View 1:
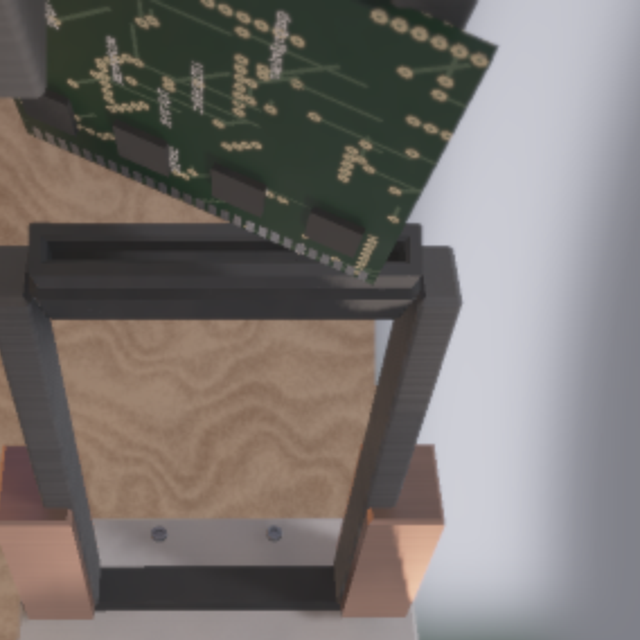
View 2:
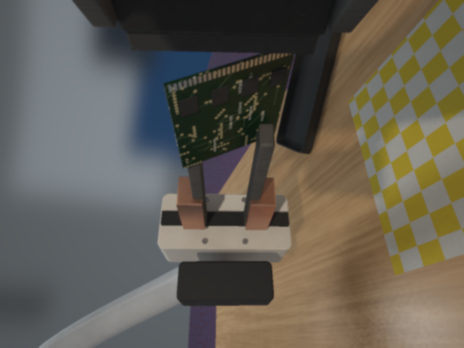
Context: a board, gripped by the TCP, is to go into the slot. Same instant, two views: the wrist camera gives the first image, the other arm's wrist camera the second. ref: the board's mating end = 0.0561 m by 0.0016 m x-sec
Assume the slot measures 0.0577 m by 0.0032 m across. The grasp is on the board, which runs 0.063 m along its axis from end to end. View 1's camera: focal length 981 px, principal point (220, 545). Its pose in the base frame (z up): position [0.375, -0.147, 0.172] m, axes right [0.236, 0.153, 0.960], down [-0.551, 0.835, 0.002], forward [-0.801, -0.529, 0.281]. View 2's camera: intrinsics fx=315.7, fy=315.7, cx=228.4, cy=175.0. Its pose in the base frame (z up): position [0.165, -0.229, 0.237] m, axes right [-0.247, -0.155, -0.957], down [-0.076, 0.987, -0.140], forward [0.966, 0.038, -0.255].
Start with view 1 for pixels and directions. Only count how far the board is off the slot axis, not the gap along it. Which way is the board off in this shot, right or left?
It's off to the left.

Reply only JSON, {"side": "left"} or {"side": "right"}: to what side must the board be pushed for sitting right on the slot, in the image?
{"side": "right"}
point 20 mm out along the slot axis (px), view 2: (222, 85)
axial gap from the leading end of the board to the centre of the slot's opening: 11.1 mm

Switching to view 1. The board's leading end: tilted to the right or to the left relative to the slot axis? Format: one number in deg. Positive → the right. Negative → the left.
1
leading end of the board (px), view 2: (232, 63)
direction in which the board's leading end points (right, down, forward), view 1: [-0.01, 0.04, 1.00]
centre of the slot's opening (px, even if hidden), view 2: (223, 44)
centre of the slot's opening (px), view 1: (226, 249)
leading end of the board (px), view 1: (202, 205)
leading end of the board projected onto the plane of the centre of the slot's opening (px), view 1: (202, 230)
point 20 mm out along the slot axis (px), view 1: (229, 204)
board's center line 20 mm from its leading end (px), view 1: (200, 145)

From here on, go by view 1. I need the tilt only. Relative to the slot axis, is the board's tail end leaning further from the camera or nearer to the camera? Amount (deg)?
further, 1 degree

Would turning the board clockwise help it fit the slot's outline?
No.

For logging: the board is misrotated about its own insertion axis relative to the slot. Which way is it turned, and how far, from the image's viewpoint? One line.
clockwise 24 degrees
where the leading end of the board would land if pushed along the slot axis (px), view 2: (233, 38)

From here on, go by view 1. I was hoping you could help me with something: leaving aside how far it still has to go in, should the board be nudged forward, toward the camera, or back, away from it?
forward

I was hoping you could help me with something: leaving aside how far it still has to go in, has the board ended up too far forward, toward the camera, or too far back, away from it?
back

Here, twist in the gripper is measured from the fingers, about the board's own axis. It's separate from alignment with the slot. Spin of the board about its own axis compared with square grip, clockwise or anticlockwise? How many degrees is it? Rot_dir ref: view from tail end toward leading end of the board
clockwise, 24 degrees
